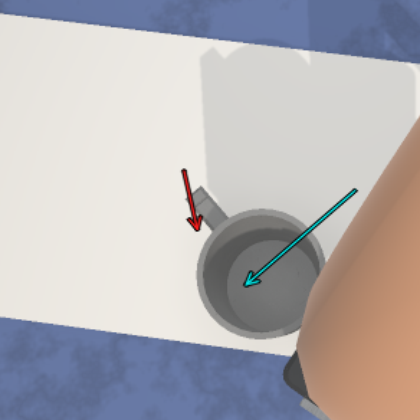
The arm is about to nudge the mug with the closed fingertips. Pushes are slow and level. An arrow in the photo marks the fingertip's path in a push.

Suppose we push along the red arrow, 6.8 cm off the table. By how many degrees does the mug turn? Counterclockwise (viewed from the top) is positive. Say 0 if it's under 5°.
15
